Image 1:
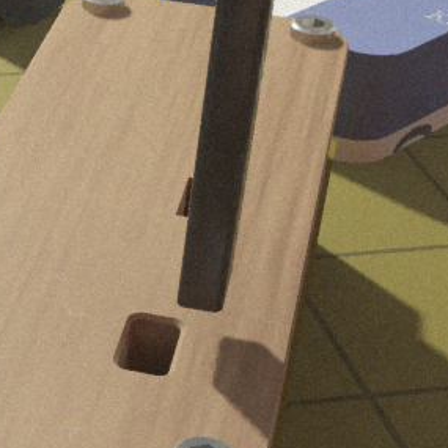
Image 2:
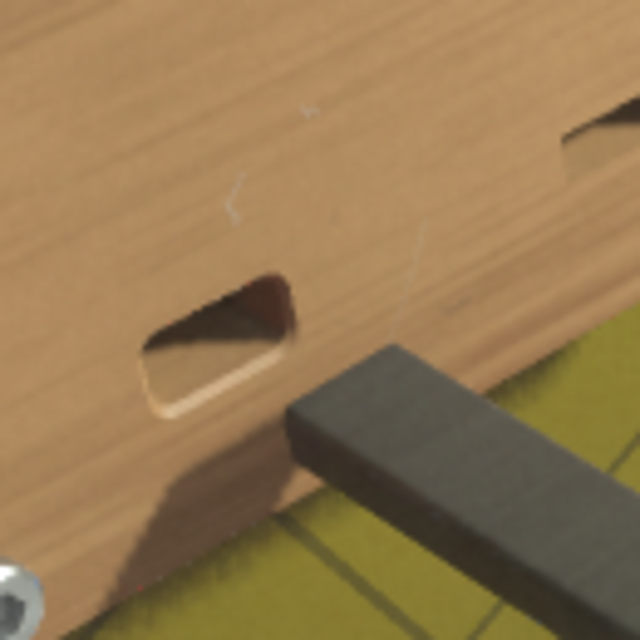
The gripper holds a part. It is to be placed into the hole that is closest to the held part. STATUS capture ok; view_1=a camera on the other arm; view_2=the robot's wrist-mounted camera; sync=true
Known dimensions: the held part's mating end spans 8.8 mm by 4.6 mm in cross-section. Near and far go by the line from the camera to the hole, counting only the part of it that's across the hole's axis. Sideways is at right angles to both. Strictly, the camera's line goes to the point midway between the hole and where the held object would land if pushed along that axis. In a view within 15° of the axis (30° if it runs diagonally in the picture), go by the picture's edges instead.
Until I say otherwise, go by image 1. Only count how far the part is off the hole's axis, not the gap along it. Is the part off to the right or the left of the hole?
It's off to the right.
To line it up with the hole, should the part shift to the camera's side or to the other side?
the camera's side
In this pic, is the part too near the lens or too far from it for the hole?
Too far
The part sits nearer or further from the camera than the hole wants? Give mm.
Further, 4.1 mm.
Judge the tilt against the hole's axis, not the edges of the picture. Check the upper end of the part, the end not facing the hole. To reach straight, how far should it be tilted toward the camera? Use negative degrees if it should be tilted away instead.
2°
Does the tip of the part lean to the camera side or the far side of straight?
It leans to the camera side, by 2°.
